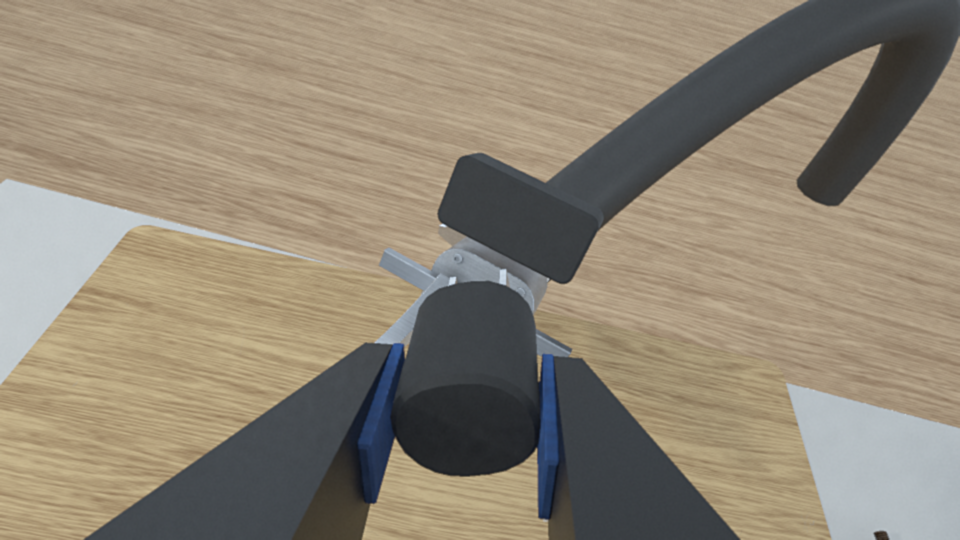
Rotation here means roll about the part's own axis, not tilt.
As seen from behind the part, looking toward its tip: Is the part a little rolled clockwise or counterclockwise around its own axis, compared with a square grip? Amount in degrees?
Counterclockwise, 13 degrees
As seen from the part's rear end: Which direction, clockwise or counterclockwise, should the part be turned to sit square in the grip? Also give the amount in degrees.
Clockwise, 13 degrees
